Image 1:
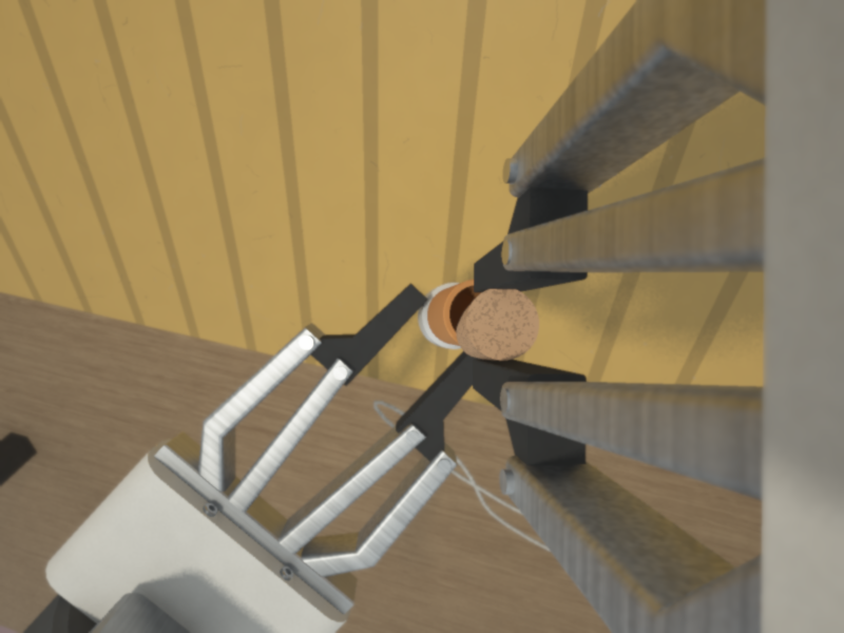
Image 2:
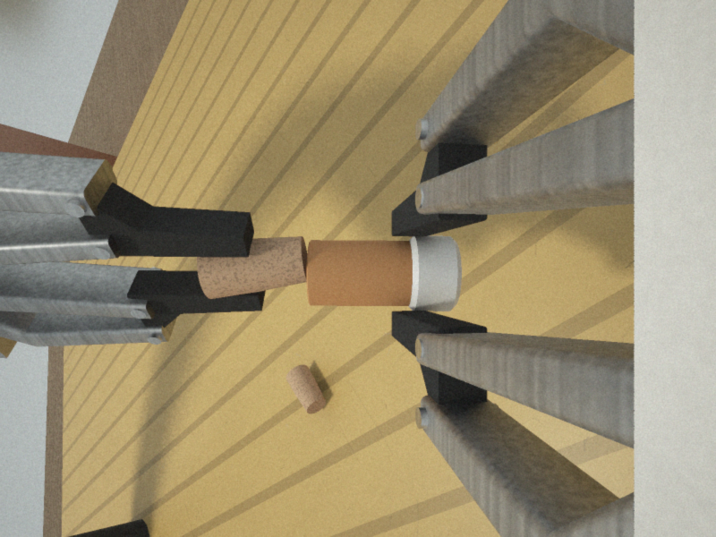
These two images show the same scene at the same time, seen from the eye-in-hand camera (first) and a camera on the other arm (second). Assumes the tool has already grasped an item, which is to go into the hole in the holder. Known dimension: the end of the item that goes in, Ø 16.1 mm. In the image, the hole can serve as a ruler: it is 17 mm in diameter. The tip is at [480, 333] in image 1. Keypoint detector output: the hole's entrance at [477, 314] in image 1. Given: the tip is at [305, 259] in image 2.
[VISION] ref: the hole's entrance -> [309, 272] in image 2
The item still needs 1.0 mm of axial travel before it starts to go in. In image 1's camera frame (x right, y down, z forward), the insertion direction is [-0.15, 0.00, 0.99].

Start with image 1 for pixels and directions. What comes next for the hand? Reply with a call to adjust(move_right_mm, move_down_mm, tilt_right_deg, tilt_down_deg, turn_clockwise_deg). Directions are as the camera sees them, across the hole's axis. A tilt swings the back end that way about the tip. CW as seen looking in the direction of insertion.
adjust(-0.4, -5.7, 5, 6, 0)
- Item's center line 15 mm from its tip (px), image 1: [490, 329]
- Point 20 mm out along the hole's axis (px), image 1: [497, 312]
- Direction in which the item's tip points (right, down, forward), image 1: [-0.07, 0.10, 0.99]
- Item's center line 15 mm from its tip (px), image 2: [256, 265]
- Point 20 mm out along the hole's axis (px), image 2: [245, 272]
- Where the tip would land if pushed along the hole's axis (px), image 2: [308, 259]
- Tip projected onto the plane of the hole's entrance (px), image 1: [479, 333]
